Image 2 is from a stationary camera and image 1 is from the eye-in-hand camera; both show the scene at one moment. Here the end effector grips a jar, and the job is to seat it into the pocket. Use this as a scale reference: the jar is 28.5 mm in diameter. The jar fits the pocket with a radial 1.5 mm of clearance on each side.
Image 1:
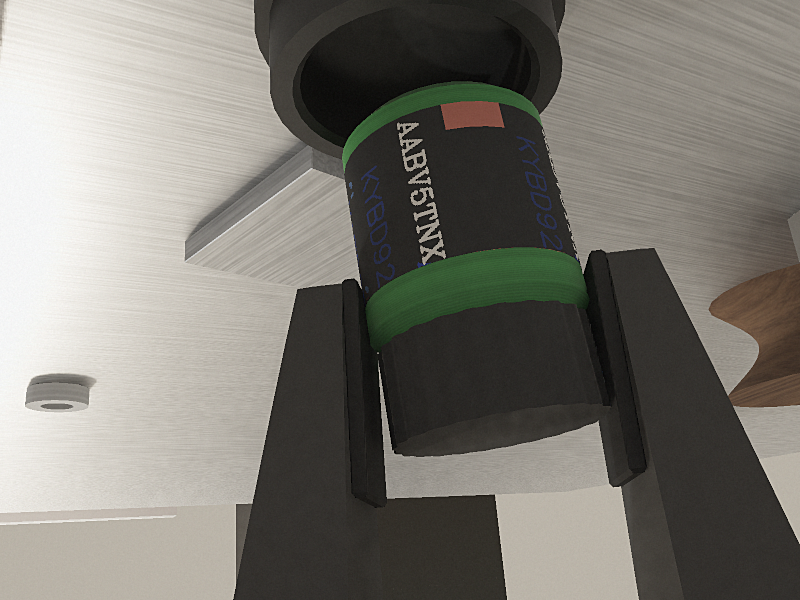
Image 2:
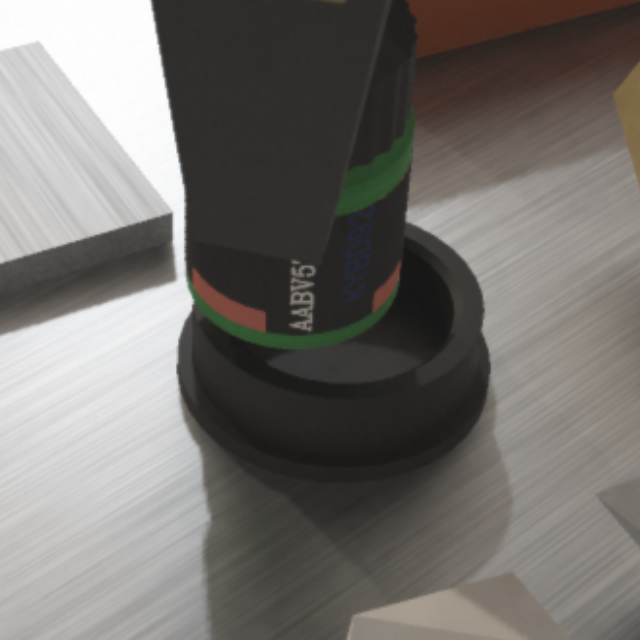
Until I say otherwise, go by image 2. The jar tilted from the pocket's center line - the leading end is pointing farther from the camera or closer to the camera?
farther

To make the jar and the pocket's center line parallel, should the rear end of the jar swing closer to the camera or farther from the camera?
farther

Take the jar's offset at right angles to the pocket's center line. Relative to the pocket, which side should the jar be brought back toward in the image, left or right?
Right

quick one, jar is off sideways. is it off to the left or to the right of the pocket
to the left

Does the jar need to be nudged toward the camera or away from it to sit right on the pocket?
Away from it

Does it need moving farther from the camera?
Yes.

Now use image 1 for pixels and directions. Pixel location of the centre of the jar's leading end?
x=439, y=136

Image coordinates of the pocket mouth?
x=416, y=93

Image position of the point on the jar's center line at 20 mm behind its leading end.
x=465, y=263

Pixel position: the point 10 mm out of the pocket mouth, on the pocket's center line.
x=422, y=156

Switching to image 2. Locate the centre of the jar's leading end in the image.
x=292, y=280

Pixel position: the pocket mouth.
x=338, y=297

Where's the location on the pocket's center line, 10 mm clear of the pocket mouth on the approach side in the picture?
x=343, y=240

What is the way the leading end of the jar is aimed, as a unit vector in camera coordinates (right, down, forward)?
[-0.04, 0.72, 0.69]

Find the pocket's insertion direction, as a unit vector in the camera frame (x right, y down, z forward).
[-0.05, 0.78, 0.62]

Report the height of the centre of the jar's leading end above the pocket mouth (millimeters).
3.5

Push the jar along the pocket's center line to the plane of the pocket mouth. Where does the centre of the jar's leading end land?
x=290, y=300

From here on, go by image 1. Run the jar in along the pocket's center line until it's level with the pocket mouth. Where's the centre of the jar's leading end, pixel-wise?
x=436, y=116
